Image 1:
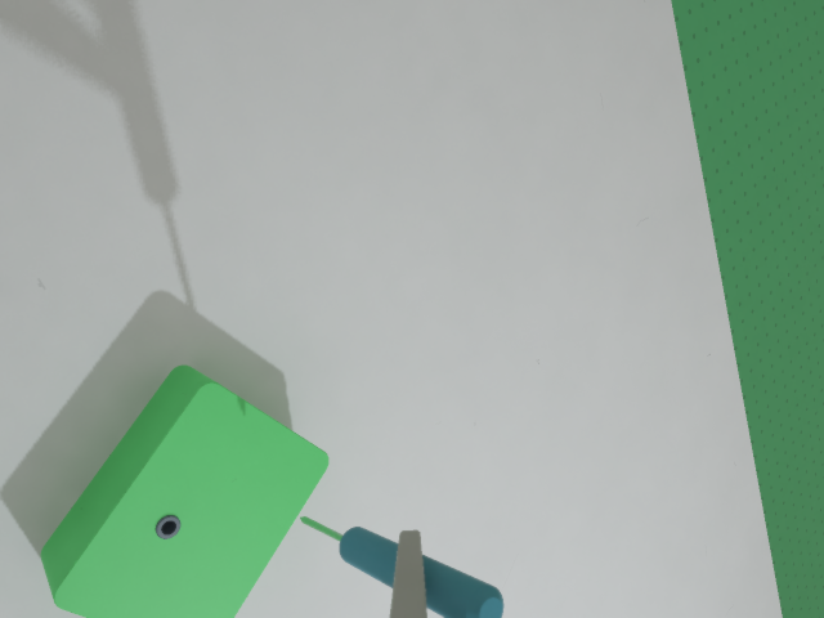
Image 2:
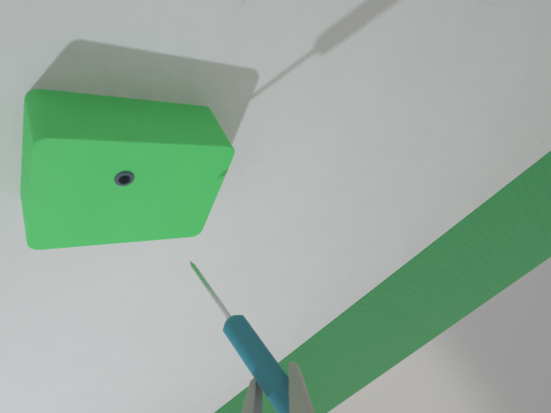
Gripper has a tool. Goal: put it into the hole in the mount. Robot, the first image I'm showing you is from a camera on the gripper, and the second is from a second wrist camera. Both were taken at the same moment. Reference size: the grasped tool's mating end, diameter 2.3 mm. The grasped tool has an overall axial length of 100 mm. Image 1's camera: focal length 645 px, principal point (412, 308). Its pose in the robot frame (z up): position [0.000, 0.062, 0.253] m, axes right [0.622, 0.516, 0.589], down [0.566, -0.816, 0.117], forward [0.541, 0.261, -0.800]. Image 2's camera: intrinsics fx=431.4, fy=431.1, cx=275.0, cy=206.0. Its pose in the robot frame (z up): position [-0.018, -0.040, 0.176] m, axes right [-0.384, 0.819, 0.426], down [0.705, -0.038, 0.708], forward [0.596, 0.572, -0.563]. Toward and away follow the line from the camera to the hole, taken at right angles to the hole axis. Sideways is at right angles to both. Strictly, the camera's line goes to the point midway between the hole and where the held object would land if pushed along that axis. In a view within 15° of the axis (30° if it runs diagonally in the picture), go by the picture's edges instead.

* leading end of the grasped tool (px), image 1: (300, 517)
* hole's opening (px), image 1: (168, 527)
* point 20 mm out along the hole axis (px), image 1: (186, 551)
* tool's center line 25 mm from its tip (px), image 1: (333, 534)
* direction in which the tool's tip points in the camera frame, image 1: [-0.55, 0.07, 0.83]
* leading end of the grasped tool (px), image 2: (190, 261)
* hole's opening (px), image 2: (124, 179)
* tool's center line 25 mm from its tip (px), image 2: (216, 299)
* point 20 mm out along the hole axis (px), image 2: (135, 212)
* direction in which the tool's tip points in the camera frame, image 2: [-0.57, -0.59, 0.57]
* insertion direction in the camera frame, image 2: [-0.43, -0.71, 0.56]
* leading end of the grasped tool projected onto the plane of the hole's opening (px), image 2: (170, 213)
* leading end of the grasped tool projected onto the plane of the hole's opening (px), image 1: (263, 487)
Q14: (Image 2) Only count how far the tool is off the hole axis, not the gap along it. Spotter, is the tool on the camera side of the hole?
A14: No
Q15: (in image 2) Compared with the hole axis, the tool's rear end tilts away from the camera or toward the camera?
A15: toward
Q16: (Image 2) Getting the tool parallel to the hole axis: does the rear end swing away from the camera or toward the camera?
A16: away
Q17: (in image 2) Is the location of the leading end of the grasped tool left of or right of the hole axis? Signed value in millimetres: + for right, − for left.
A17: 14.1
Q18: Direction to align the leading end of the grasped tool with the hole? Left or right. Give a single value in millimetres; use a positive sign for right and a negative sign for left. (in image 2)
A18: -14.1
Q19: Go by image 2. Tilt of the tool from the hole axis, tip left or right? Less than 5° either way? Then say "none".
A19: left
